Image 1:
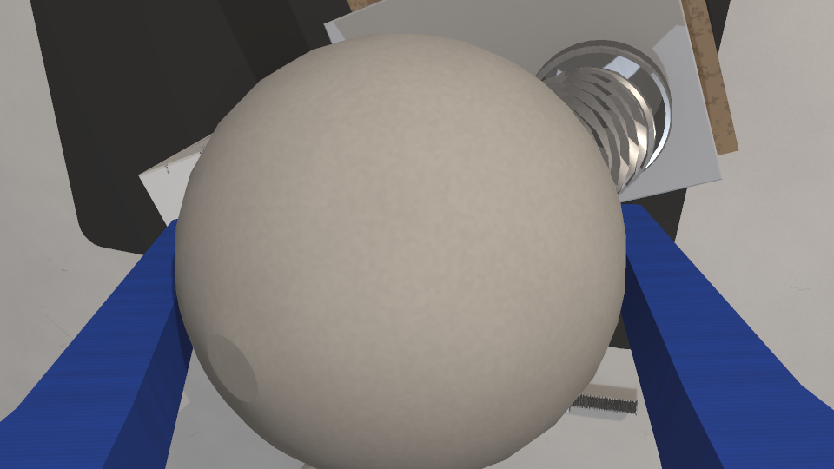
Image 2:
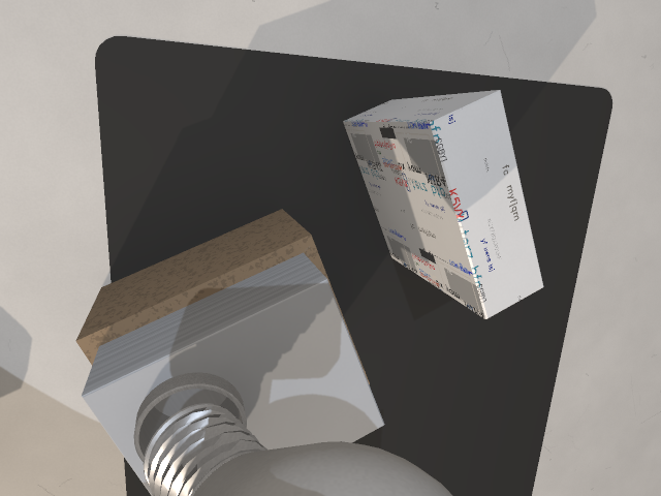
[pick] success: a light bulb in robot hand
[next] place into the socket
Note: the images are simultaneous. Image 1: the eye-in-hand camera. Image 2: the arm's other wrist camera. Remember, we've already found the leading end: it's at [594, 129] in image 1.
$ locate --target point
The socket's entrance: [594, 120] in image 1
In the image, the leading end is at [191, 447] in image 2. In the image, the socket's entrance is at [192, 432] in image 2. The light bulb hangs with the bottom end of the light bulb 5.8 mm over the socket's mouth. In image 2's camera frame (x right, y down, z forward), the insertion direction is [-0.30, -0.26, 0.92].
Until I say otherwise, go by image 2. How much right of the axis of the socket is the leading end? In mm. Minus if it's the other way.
-0.4
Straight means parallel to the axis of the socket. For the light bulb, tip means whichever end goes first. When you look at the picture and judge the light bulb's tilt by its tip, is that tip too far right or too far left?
The tip is too far left.
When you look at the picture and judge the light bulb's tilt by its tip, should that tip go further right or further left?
The tip should go further right.
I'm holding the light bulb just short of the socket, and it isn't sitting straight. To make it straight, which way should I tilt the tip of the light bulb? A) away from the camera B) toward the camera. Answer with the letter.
B
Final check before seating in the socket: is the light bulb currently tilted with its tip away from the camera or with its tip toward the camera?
It is tilted with its tip 3° away from the camera.
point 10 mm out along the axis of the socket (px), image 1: [590, 135]
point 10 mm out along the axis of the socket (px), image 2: [193, 457]
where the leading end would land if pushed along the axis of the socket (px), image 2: [191, 433]
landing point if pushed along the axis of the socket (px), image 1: [596, 120]
